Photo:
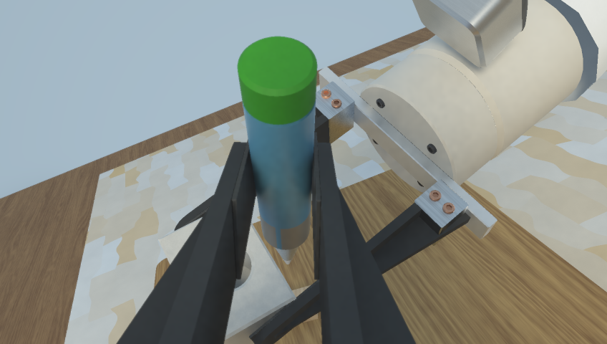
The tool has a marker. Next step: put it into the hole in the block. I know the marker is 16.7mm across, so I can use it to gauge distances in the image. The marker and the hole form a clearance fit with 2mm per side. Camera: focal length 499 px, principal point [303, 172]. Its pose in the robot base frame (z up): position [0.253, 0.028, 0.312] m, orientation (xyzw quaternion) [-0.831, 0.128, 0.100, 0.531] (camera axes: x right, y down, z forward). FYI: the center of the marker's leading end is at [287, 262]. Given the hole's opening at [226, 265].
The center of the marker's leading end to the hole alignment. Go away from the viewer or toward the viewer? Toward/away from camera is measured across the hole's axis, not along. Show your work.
Leading end at [287, 262], hole at [226, 265]
Gap along the axis ≈ 9.7 mm
Pushed straight in, it lands at [288, 270]
Its miss has a component of 18.7 px toward the viewer
Scale that way ≈ 2.25 px/mm
Offset = 18.7 / 2.25 = 8.3 mm
Answer: Away
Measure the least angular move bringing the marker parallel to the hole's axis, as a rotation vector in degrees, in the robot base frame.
[0, 0, 0]
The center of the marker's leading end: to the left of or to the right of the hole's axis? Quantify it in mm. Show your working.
Leading end at [287, 262], hole at [226, 265]
Gap along the axis ≈ 9.7 mm
Pushed straight in, it lands at [288, 270]
Its miss has a component of 59.3 px to the right
Scale that way ≈ 2.38 px/mm
Offset = 59.3 / 2.38 = 24.9 mm
Answer: Right, 24.9 mm
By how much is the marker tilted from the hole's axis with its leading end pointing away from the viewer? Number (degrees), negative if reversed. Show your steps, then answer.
If it were straight, the marker would be seen about 21° from end-on
It's seen about 21° from end-on
Its rear end leans 21 - 21 = 0°
Answer: 0
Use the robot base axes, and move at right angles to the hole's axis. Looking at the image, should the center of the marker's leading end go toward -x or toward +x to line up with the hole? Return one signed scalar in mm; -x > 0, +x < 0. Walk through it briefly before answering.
Move to the right ≈ -24.9 mm, along [0.98, 0.09, -0.18]
Move away from the viewer ≈ 8.3 mm, along [0.03, 0.81, 0.58]
x: -24.9 × 0.98 + 8.3 × 0.03 = -24.2 mm
Answer: 24.2
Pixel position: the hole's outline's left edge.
[202, 271]
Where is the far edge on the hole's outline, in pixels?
[222, 243]
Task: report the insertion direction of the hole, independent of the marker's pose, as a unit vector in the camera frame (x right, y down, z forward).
[-0.01, 0.51, 0.86]
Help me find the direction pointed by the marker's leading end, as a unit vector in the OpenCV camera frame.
[-0.01, 0.51, 0.86]
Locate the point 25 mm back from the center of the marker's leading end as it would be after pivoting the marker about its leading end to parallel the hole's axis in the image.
[286, 237]
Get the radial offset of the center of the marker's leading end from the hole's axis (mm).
26.3 mm
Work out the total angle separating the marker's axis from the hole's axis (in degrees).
0 deg
